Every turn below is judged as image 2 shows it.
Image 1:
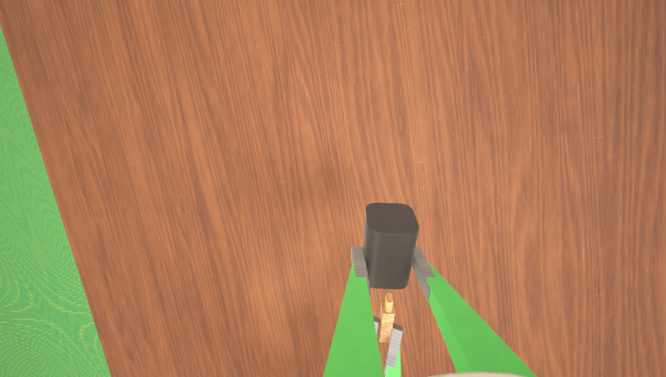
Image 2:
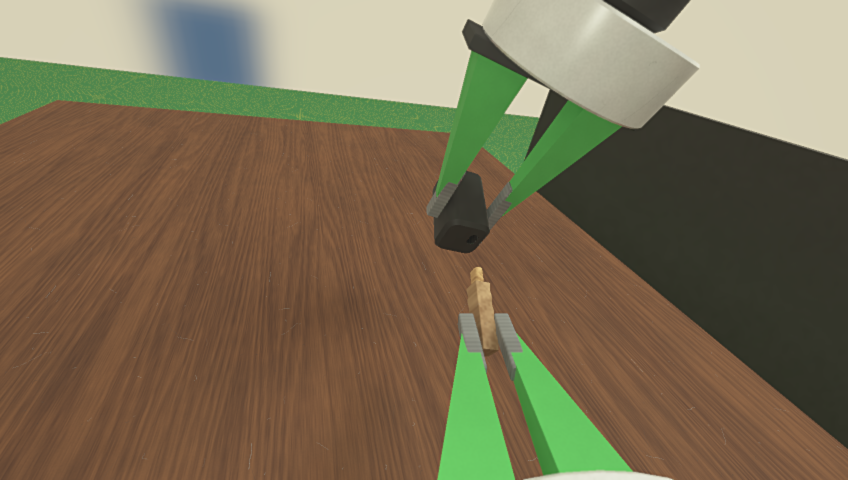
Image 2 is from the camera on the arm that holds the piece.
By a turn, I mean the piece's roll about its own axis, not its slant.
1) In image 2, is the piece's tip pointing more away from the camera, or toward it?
Away
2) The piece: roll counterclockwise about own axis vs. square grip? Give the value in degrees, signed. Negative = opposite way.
-19
